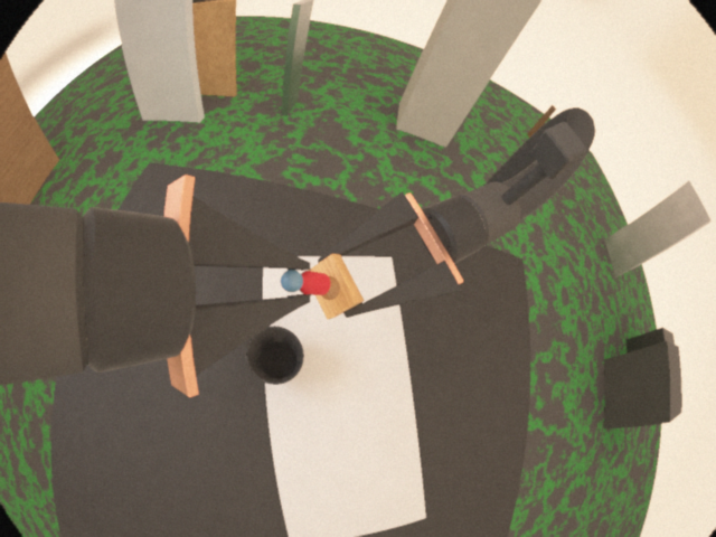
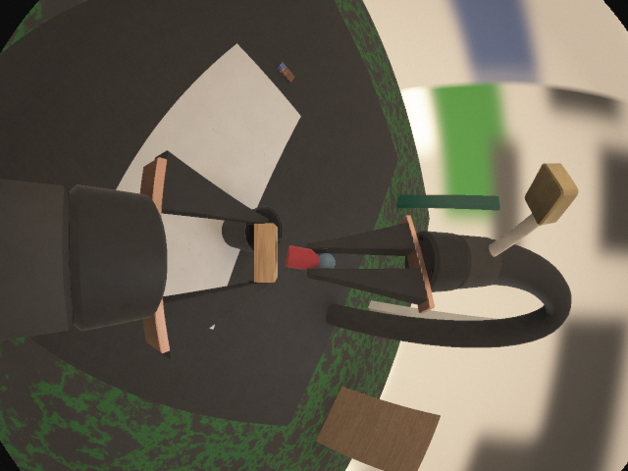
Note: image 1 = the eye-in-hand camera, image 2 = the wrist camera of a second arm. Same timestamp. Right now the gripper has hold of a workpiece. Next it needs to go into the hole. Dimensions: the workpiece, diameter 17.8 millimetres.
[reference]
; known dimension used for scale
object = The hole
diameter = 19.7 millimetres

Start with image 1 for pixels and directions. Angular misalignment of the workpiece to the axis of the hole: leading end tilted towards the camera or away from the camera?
towards
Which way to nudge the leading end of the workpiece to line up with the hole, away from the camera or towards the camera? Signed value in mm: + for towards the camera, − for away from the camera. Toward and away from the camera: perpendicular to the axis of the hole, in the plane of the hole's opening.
1
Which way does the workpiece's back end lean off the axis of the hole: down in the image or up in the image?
up
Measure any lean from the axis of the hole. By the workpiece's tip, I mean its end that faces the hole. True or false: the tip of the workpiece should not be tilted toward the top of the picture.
False
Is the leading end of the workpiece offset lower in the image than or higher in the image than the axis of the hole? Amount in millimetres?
higher, 3 mm
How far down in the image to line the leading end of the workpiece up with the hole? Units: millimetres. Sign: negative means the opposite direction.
3
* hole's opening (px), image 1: (329, 288)
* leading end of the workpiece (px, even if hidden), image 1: (322, 284)
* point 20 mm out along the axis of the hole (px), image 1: (316, 289)
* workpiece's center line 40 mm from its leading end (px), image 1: (284, 280)
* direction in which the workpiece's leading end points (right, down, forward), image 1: [0.51, 0.07, 0.86]
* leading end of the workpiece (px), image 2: (287, 256)
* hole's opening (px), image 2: (276, 251)
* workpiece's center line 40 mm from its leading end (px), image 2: (333, 263)
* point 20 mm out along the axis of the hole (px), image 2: (300, 251)
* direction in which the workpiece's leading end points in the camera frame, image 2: [-0.96, -0.17, -0.23]
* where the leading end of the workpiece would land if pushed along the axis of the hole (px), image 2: (276, 256)
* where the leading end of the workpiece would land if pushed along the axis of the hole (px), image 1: (327, 283)
